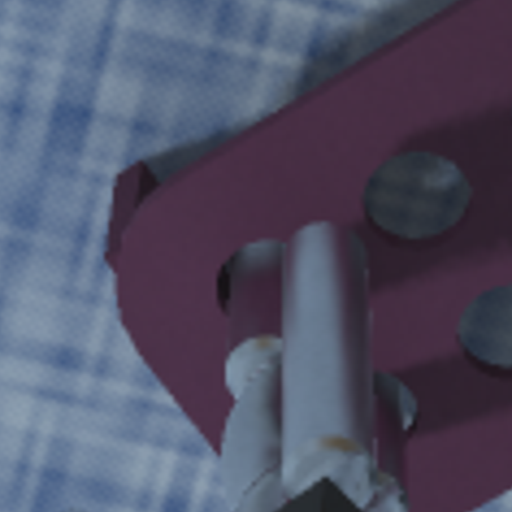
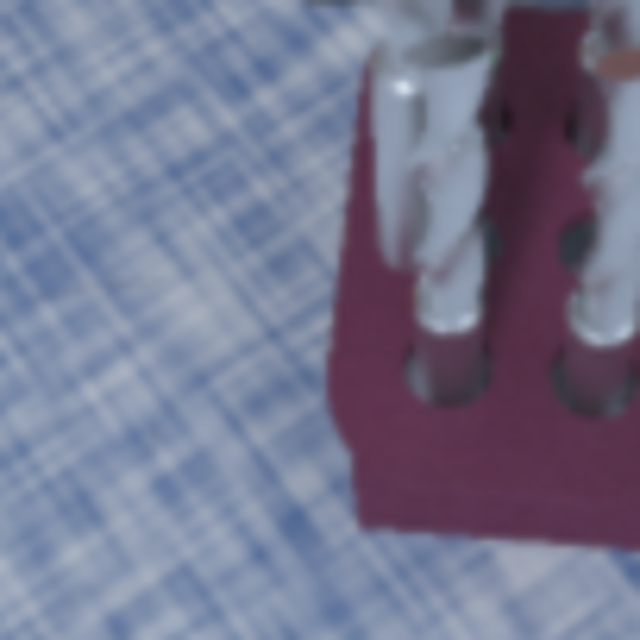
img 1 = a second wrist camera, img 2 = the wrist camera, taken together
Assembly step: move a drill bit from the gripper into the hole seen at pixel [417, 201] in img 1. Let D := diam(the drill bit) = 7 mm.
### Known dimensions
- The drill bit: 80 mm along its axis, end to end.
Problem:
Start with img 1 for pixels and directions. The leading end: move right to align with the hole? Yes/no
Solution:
yes
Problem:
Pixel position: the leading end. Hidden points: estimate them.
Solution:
(324, 256)
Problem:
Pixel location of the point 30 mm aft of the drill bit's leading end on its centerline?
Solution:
(329, 439)
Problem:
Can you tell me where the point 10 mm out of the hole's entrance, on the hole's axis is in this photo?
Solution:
(420, 253)
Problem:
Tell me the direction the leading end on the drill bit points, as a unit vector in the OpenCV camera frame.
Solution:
[0.01, -0.47, 0.88]
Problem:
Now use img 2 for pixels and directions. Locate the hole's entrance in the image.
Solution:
(459, 237)
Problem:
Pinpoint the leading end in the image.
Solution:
(414, 246)
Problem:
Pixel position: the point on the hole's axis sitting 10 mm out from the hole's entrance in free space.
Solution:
(459, 192)
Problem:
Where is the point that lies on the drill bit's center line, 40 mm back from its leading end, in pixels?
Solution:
(410, 31)
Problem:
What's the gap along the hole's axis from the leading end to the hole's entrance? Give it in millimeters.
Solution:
10.1 mm
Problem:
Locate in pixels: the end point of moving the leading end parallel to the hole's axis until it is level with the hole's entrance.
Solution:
(415, 290)
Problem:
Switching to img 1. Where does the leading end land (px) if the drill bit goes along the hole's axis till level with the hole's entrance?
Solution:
(324, 203)
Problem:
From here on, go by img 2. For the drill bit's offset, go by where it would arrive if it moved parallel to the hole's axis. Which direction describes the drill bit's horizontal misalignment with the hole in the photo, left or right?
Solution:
Left
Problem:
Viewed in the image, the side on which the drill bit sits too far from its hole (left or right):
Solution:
Left
